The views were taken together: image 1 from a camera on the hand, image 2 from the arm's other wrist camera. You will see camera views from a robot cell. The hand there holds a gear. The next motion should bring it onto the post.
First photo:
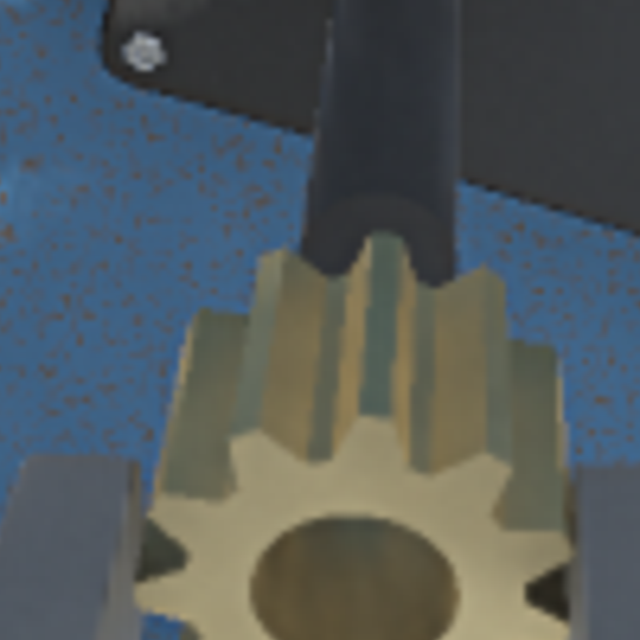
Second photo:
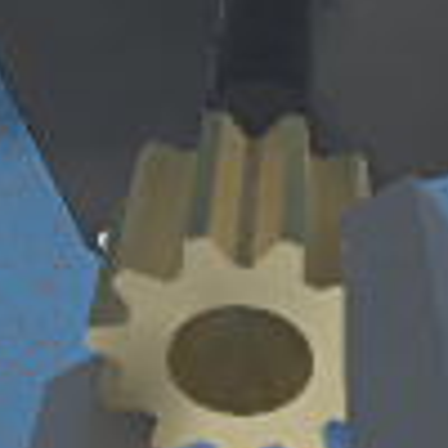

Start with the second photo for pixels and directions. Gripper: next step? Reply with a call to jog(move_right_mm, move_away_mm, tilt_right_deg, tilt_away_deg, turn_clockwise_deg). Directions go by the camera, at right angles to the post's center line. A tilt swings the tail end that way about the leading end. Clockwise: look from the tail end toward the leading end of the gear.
jog(0.0, -0.1, 0, 0, 0)
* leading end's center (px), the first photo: (368, 401)
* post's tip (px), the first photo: (377, 263)
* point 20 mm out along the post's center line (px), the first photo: (367, 407)
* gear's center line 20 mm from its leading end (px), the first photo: (355, 583)
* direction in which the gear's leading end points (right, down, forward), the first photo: [0.04, -0.61, 0.79]
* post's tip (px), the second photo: (258, 129)
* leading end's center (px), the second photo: (250, 227)
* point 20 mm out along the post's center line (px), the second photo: (250, 229)
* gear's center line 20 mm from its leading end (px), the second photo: (240, 354)
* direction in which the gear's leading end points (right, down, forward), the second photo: [0.04, -0.61, 0.79]
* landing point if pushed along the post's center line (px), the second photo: (258, 129)
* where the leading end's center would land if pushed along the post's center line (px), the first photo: (378, 262)
